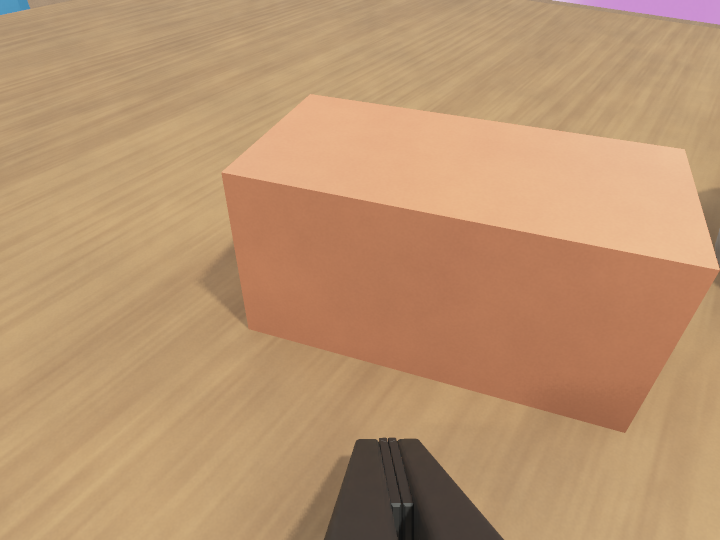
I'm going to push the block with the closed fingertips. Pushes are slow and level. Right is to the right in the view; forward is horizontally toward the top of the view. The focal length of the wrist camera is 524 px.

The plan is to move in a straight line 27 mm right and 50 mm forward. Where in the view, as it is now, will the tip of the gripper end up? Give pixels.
(460, 319)

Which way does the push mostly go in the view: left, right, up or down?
up

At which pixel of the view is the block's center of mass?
(451, 245)

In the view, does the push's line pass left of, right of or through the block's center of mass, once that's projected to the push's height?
Right of it

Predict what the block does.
It slides, and turns counterclockwise by about 15° (seen from above).

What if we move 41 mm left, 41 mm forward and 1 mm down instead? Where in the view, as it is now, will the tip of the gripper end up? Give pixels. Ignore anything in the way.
(256, 340)

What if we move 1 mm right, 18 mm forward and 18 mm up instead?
(392, 358)

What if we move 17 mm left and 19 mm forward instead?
(327, 395)

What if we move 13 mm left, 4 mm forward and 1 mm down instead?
(339, 443)

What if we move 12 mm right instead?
(433, 454)
